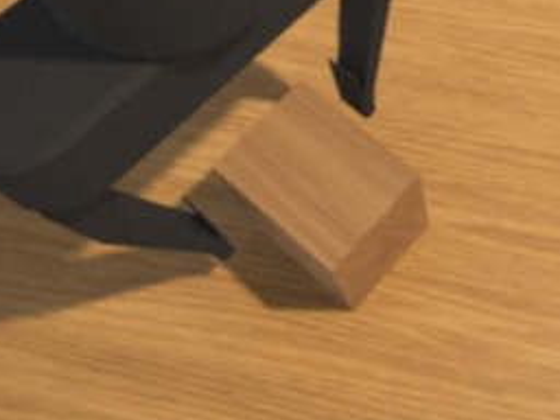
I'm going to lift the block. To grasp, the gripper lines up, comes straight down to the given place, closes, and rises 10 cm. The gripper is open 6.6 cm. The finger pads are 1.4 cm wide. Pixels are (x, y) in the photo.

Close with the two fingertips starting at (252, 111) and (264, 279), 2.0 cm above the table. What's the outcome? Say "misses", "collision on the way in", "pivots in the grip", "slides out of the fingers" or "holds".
slides out of the fingers
